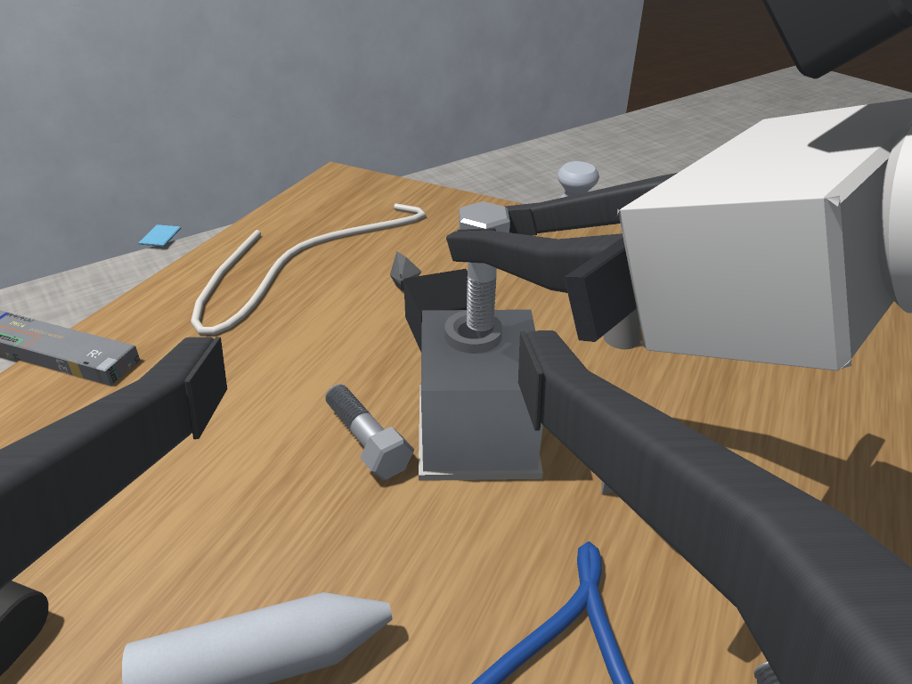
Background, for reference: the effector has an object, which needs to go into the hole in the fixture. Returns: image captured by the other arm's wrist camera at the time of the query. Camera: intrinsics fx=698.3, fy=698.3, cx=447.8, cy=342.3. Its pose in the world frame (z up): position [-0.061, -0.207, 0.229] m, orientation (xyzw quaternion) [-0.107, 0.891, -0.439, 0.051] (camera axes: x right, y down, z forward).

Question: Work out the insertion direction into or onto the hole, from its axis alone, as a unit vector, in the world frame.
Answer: [0.00, 0.00, -1.00]
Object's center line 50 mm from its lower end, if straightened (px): (484, 218)
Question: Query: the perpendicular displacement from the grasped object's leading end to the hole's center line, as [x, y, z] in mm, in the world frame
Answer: [2.3, 2.3, 0.0]
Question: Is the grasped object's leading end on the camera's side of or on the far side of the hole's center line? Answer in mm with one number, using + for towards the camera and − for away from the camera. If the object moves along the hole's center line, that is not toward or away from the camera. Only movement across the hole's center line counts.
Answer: -2
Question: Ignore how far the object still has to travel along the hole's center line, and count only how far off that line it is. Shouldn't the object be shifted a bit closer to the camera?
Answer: Yes
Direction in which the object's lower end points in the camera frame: [0.00, 0.79, 0.61]
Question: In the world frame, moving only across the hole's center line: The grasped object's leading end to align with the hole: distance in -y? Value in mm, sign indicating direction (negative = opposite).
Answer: -2
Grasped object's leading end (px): (480, 323)
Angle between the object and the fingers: 68°
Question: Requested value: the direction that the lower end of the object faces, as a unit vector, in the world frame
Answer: [0.00, 0.00, -1.00]
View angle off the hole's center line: 54°
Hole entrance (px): (473, 326)
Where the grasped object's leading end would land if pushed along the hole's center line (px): (480, 324)
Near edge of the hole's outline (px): (473, 336)
